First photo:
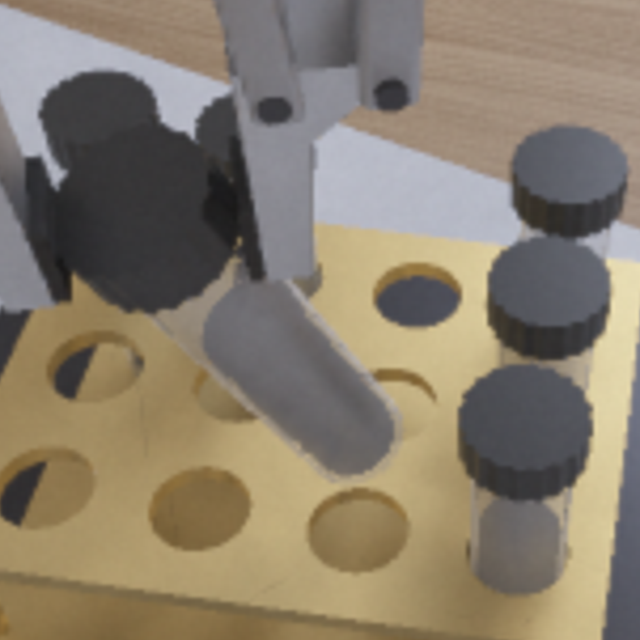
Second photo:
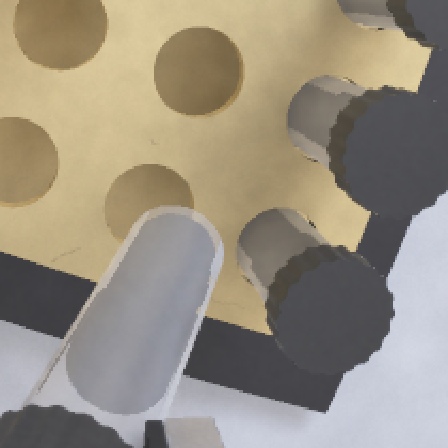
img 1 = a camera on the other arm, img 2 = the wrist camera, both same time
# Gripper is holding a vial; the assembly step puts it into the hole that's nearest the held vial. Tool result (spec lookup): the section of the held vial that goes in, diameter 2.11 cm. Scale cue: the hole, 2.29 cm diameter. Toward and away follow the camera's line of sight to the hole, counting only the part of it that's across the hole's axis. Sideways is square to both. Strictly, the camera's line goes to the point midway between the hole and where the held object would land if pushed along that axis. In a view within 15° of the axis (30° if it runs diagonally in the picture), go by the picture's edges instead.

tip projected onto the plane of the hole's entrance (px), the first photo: x=366, y=529
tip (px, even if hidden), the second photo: x=176, y=248
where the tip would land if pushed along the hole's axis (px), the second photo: x=156, y=209
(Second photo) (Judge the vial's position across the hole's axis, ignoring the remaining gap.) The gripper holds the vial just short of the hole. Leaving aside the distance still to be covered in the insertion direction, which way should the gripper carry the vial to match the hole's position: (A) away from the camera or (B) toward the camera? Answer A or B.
B
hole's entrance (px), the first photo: x=358, y=529
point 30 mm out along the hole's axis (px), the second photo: x=165, y=242
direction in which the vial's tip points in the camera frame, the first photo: [0.26, 0.36, 0.89]
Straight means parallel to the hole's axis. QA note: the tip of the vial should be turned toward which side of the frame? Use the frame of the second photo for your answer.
Left
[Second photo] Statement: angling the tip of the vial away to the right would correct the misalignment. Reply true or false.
false
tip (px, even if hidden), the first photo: x=356, y=438
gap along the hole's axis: 34 mm
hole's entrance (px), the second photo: x=149, y=208
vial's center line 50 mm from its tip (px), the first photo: x=246, y=323
